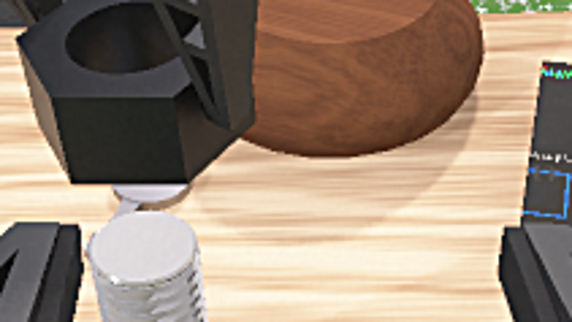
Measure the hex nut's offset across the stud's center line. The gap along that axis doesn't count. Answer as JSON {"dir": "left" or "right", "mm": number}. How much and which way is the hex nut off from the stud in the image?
{"dir": "right", "mm": 4.4}
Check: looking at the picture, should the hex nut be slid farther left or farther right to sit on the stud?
Farther left
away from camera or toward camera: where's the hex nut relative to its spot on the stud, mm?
away from camera, 5.7 mm
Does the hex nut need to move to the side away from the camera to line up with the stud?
No
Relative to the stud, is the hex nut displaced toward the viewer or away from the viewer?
Away from the viewer
